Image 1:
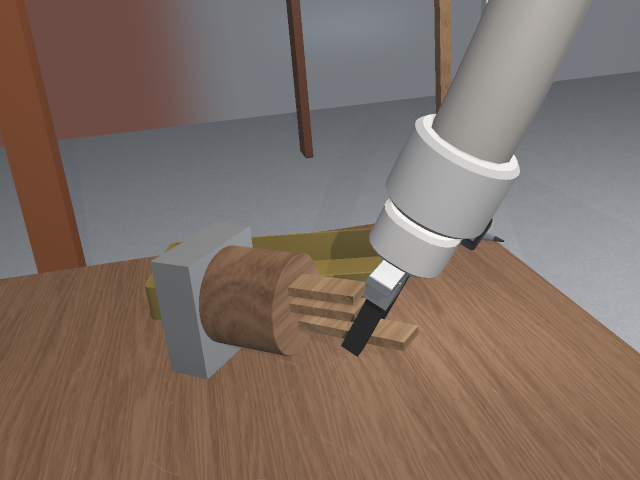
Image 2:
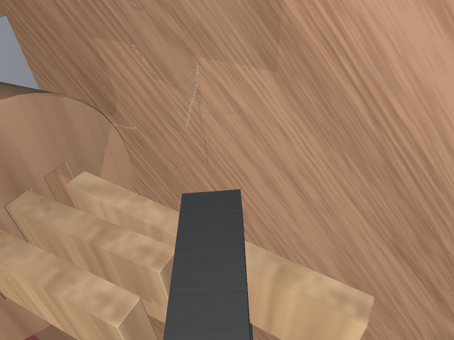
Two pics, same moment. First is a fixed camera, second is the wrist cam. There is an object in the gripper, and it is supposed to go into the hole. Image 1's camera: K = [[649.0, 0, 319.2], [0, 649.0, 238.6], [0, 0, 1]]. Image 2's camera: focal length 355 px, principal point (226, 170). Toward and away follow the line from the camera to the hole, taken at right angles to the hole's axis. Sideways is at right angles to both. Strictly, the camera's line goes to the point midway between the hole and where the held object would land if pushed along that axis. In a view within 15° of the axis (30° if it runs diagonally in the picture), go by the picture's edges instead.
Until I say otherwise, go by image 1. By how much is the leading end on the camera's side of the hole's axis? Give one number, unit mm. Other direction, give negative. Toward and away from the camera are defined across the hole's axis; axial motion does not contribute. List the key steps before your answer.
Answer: Image 1: leading end at (307, 317), hole at (299, 316)
Image 2: leading end at (85, 205), hole at (70, 200)
Let g be the gap along the axis, d the offset away from image 1's camera, and s the offset downward in image 1
s ≈ 0.1 mm
In image 1 it looks 5.2 mm out along the axis: 0.89 g + 0.45 d = 5.2
In image 2 it looks 0.0 mm across the axis (down is positive): -0.9 d - 0.43 s = 0.0
Solving: g = 5.9 mm, d = 0.0 mm
Answer: 0.0
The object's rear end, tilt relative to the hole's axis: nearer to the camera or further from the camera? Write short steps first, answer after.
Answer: Leading end at (307, 317)
50 mm back along its center line: (374, 330)
If it were straight, that would be at (377, 329)
The difference has a component of 2.5 px nearer to the camera
At about 0.54 px/mm, that's 2.5 / 0.54 = 4.6 mm
Its rear end leans asin(4.6 / 50) = 5° that way, so its leading end points further from the camera
Answer: nearer
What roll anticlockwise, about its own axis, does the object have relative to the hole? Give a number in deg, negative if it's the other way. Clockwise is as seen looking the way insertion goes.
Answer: 0
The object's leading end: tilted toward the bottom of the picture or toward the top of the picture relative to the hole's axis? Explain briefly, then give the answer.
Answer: Leading end at (307, 317)
50 mm back along its center line: (374, 330)
If it were straight, that would be at (377, 329)
The difference has a component of 2.3 px toward the bottom of the picture
At about 1.6 px/mm, that's 2.3 / 1.6 = 1.4 mm
Its rear end leans asin(1.4 / 50) = 2° that way, so its leading end points toward the top of the picture
Answer: up
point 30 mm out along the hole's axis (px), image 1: (340, 322)
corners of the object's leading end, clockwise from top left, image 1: (298, 320), (315, 306), (316, 314), (299, 329)
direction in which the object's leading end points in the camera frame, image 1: [-0.85, -0.11, 0.52]
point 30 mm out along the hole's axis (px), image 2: (154, 231)
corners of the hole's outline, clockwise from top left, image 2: (44, 177), (65, 162), (92, 218), (75, 234)
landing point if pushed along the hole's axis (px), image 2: (71, 200)
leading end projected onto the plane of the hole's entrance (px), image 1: (299, 316)
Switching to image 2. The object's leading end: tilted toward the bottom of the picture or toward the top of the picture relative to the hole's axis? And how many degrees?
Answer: 4° up
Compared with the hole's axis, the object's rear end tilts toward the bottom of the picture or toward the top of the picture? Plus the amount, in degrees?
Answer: 4° down
